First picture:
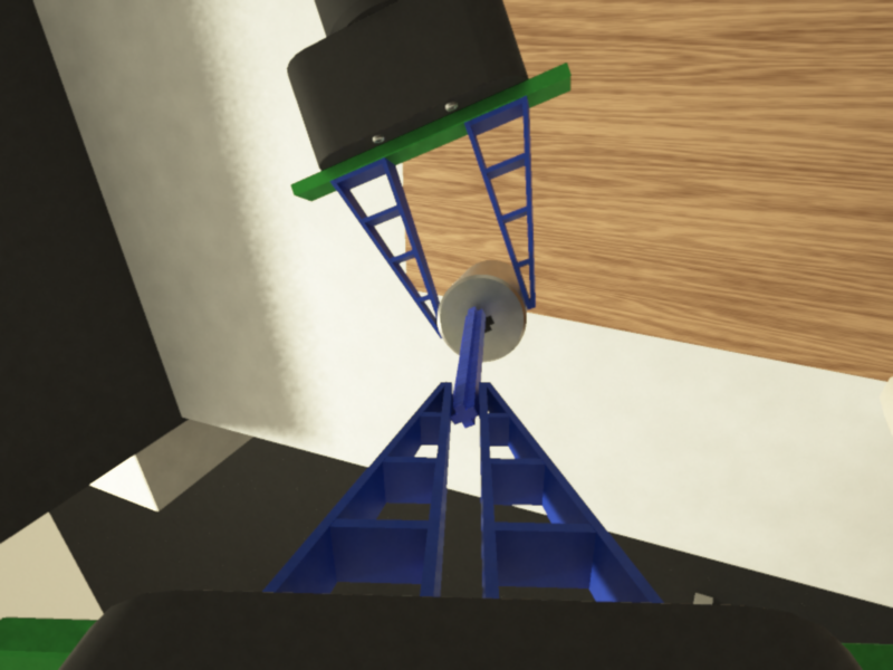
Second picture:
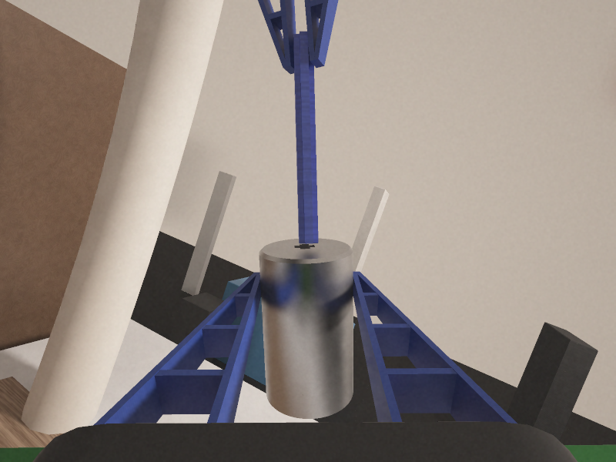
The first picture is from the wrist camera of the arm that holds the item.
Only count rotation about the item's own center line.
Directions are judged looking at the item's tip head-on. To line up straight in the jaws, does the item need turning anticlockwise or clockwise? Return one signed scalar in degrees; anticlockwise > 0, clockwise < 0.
26.0
